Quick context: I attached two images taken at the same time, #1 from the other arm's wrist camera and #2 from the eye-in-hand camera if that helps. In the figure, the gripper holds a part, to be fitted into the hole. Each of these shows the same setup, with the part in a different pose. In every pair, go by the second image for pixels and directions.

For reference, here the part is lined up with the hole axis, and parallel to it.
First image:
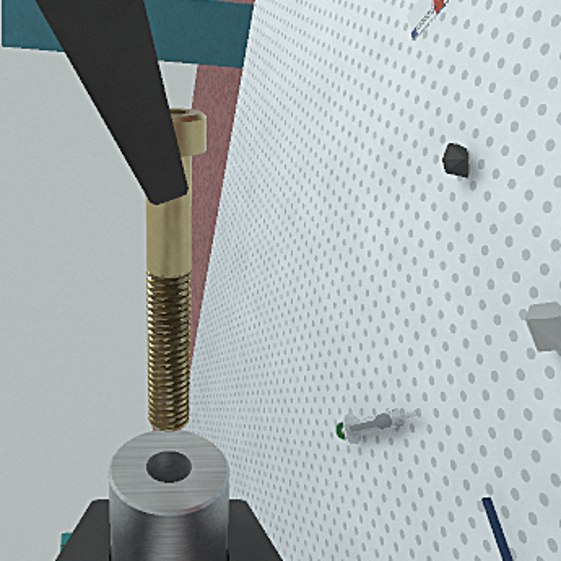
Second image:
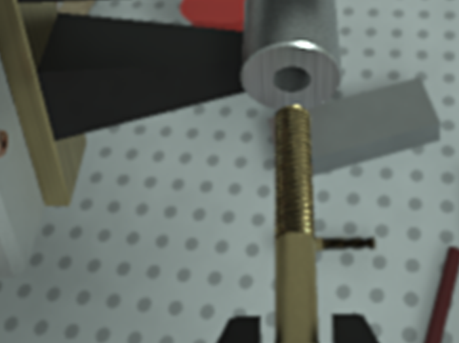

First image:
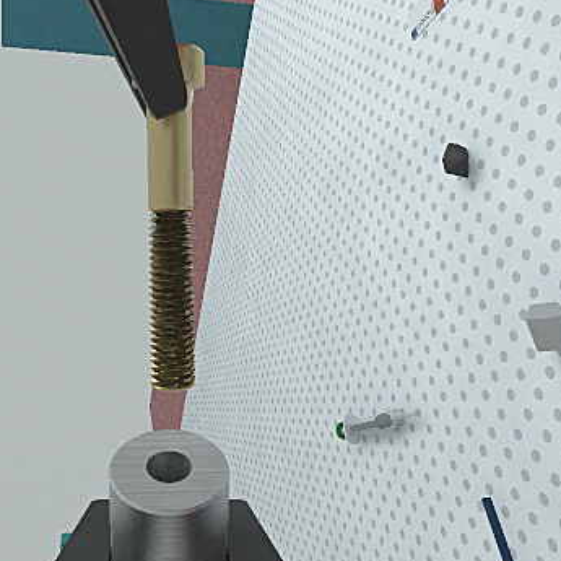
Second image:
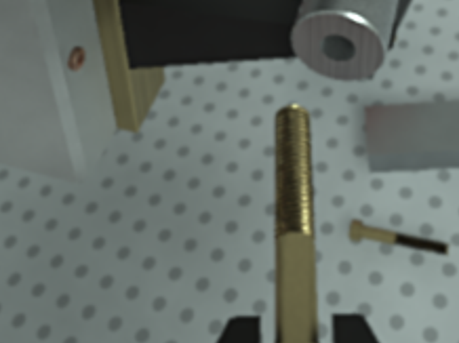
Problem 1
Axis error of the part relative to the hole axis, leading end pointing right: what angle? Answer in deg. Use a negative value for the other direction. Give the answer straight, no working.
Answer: -14

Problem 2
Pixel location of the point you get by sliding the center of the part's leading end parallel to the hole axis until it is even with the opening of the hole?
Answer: [314, 45]
